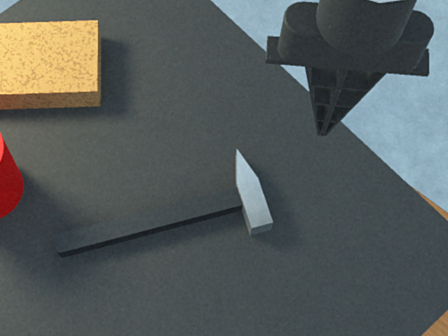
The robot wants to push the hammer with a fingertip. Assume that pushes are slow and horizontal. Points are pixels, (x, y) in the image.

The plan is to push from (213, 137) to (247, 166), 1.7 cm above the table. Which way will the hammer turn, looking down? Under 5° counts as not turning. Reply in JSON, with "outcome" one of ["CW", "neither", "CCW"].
{"outcome": "CW"}
